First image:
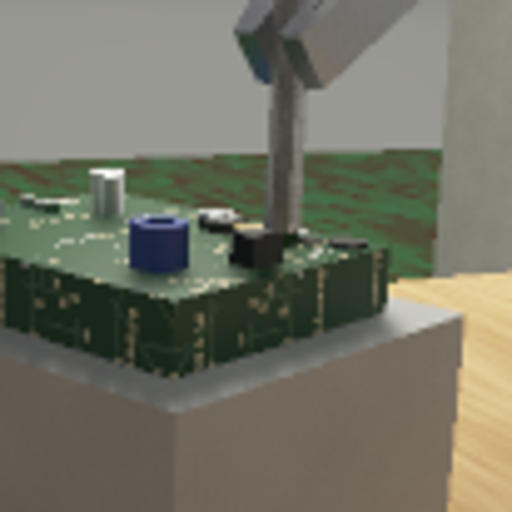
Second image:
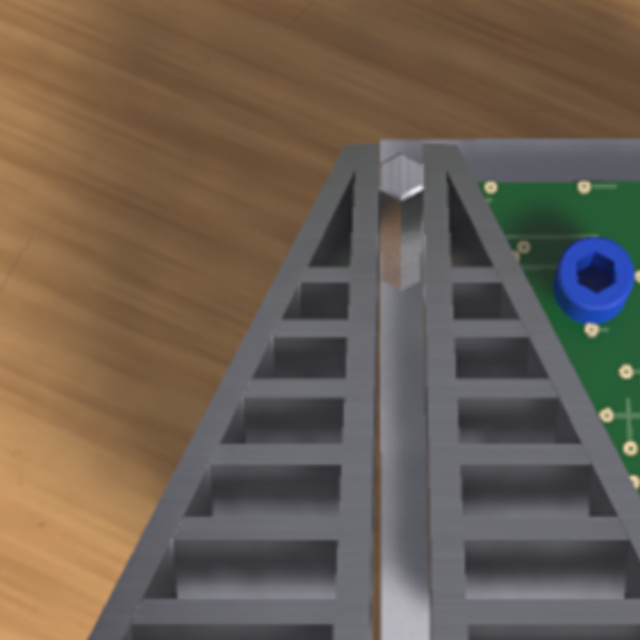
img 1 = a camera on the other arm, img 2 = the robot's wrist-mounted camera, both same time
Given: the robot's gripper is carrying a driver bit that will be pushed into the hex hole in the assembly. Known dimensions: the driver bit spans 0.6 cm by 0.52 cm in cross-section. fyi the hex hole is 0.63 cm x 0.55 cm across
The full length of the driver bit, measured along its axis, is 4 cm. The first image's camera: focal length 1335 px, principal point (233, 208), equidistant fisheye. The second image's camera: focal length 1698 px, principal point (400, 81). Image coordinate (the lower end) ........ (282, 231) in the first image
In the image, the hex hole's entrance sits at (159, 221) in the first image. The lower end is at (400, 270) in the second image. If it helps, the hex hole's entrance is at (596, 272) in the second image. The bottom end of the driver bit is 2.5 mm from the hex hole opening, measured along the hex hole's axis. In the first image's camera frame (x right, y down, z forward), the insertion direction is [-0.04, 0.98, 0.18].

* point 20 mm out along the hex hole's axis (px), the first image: (163, 110)
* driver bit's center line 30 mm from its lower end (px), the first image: (290, 51)
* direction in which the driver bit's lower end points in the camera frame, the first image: [-0.04, 0.98, 0.18]
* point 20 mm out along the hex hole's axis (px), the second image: (612, 229)
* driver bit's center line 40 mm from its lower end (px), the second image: (400, 176)
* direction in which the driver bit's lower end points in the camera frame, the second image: [0.00, 0.38, 0.92]
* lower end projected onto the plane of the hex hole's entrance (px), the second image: (400, 275)
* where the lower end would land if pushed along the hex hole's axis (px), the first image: (281, 246)
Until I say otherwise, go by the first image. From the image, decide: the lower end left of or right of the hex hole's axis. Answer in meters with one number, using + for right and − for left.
0.0213
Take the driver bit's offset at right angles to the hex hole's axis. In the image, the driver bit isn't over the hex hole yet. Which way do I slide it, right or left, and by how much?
Left, 21.3 mm
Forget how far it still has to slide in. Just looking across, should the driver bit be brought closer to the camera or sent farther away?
farther away
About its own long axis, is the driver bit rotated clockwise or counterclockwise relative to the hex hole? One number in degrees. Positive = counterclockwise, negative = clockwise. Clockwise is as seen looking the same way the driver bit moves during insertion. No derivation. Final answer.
0
